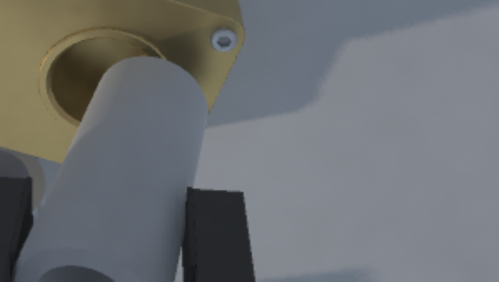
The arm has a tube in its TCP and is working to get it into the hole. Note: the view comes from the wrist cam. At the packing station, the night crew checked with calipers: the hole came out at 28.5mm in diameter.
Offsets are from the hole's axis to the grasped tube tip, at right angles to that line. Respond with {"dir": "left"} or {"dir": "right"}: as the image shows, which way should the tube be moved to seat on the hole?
{"dir": "left"}

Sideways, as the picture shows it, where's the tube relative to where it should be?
Too far right

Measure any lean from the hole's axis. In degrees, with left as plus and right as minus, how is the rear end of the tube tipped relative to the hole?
+11°

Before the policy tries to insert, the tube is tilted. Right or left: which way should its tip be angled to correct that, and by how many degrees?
Left, 11 degrees
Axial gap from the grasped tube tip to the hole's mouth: 5 mm

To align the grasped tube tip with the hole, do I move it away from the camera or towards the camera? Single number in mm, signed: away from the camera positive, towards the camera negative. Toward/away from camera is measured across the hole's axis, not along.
0

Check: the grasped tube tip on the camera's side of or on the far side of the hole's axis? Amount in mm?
0 mm

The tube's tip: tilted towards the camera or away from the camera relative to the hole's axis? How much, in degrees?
Away, 3°

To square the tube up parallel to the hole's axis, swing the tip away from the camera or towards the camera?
Towards
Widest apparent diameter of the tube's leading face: 114 px
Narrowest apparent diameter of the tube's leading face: 91 px
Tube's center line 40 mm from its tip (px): x=108, y=234

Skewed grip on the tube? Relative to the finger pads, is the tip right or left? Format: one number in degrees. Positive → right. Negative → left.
+11
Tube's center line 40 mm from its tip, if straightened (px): x=148, y=248
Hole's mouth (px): x=105, y=87
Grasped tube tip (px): x=151, y=105
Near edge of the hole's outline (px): x=108, y=41
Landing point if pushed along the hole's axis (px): x=151, y=90
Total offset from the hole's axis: 12 mm
